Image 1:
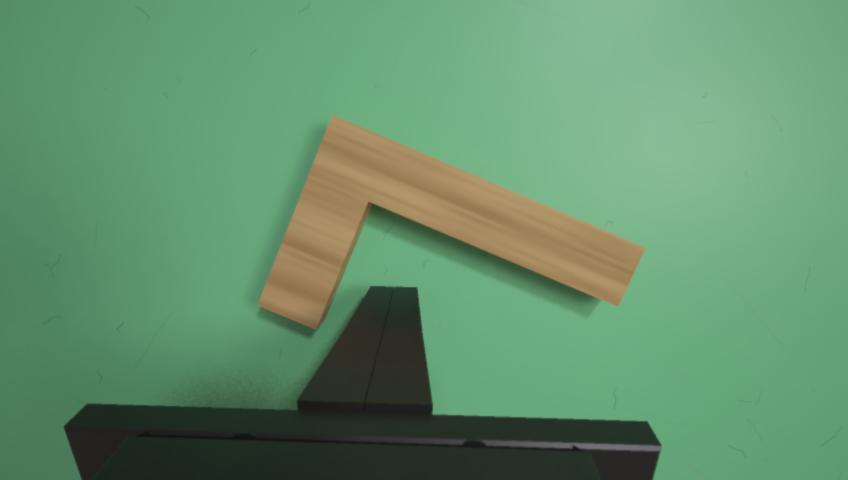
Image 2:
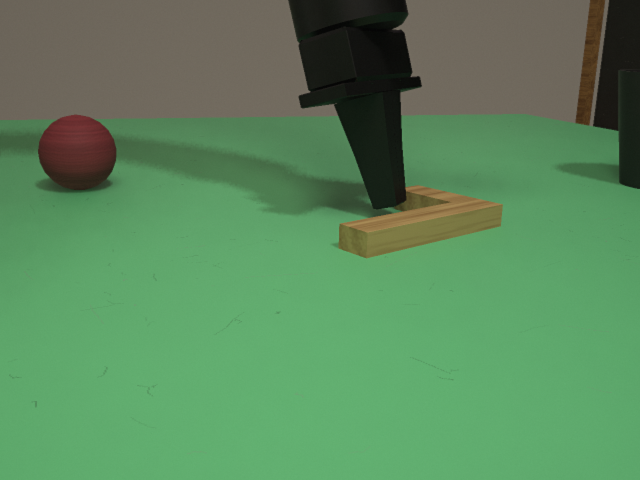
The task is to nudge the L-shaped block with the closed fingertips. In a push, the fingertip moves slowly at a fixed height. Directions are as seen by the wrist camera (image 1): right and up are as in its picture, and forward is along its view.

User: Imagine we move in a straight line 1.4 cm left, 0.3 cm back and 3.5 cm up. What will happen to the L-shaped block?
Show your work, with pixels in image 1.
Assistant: The push goes from (394, 305) to (342, 180).
In image 1, it goes mostly up.
The center of mass is at (427, 223).
The push's line passes left of the center of mass.
Pushing up, left of the center of mass, turns it clockwise.
Answer: It slides, and turns clockwise by about 20° (seen from above).

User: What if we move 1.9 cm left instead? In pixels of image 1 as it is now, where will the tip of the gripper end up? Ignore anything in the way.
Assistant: (326, 305)
